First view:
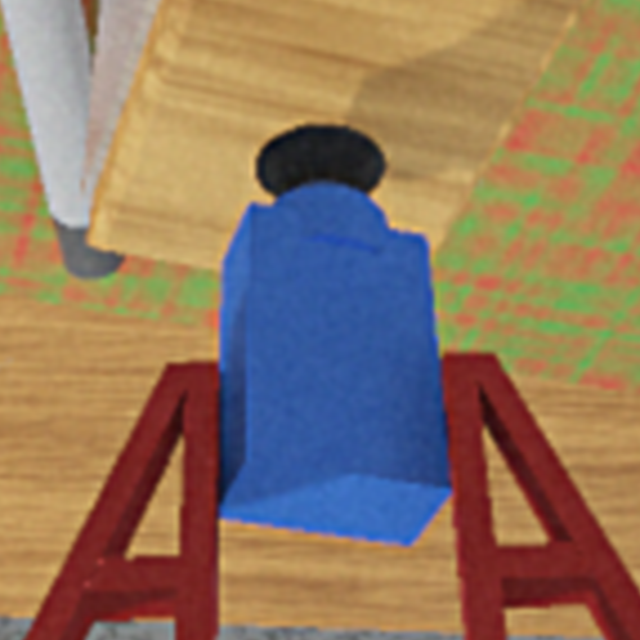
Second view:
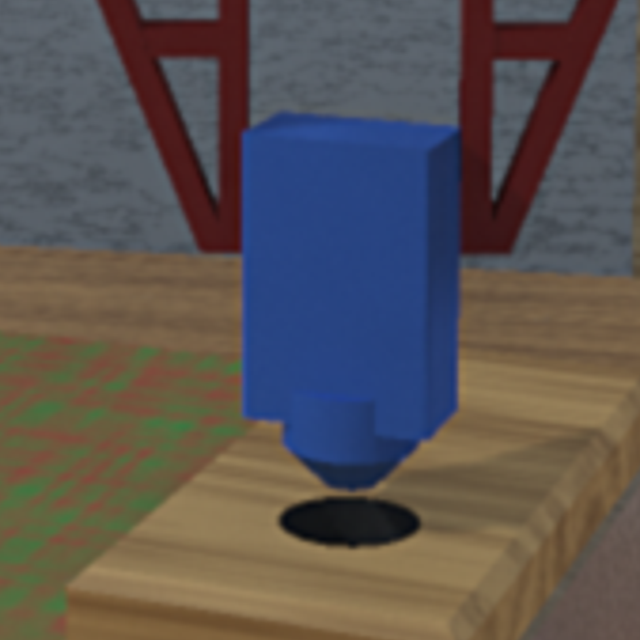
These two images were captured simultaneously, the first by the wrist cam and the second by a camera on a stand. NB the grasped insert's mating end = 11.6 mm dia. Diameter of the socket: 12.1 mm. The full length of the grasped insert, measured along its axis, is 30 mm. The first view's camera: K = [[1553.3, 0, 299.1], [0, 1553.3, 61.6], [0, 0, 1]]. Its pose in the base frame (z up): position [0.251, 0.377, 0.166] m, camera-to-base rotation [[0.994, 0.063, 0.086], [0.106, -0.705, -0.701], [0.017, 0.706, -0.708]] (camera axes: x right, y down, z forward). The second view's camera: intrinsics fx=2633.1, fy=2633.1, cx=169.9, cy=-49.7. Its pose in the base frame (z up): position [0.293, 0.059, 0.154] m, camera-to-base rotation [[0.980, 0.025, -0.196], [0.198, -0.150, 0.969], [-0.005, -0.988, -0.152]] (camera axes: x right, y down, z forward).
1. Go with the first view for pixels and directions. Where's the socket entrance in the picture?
(320, 167)

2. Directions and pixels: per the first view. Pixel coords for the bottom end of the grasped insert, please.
(322, 197)

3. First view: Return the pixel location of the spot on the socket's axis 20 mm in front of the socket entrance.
(326, 351)

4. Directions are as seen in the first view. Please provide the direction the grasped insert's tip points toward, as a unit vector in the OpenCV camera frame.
[-0.02, -0.71, 0.71]

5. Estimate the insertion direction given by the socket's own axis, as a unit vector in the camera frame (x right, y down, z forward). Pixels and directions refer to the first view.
[-0.02, -0.71, 0.71]

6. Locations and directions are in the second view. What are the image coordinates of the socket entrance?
(349, 521)

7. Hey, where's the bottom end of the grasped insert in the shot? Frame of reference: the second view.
(350, 481)

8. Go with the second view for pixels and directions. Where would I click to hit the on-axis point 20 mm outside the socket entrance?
(350, 292)

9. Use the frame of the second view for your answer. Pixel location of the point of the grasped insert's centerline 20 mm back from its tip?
(351, 251)

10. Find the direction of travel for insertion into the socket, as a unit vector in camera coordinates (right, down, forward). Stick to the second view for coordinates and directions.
[0.01, 0.99, 0.15]

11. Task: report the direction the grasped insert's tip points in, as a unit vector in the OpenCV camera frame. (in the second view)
[0.01, 0.99, 0.15]

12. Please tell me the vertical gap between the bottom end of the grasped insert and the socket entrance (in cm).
0.4 cm

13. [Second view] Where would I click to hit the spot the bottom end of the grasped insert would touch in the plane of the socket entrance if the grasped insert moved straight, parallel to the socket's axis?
(350, 521)

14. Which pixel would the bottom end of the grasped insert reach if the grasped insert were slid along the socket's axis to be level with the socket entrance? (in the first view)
(321, 167)
